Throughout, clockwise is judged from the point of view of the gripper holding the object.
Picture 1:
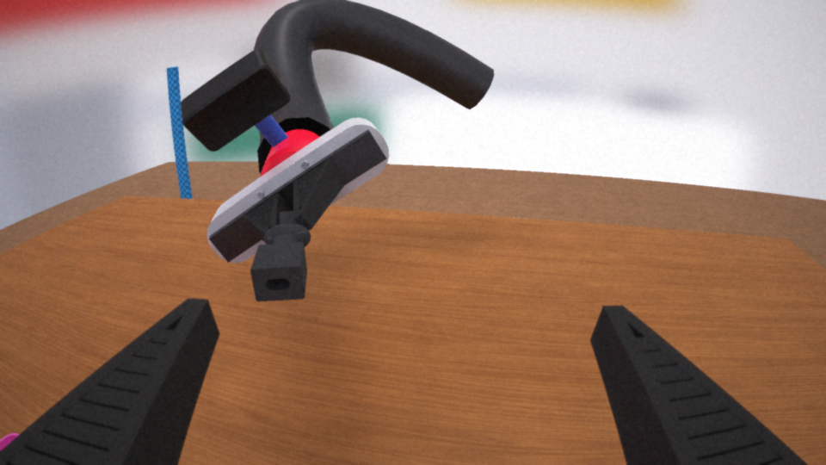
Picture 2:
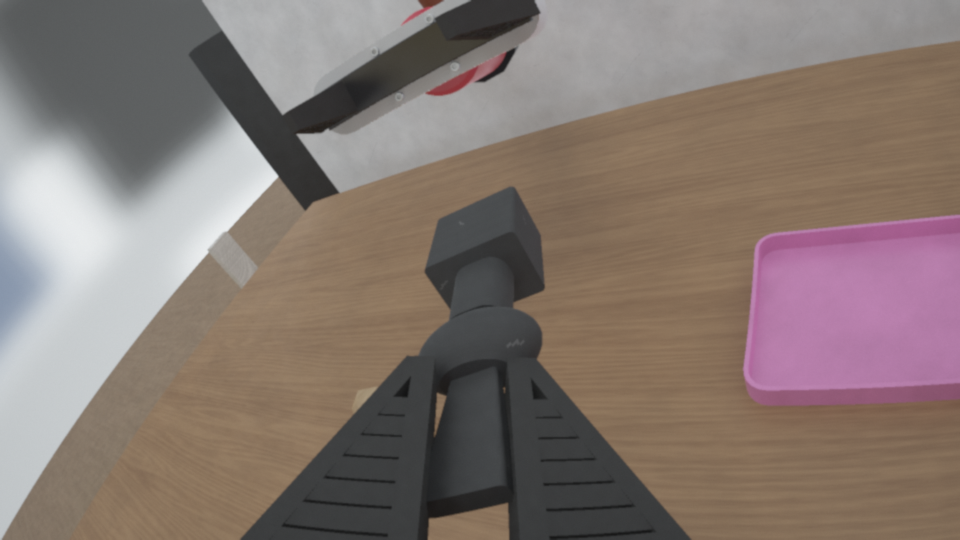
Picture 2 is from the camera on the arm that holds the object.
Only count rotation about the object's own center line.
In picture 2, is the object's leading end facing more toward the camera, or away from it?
Away

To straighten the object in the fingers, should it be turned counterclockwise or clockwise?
Clockwise

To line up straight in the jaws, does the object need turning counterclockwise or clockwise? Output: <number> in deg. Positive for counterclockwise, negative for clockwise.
-29
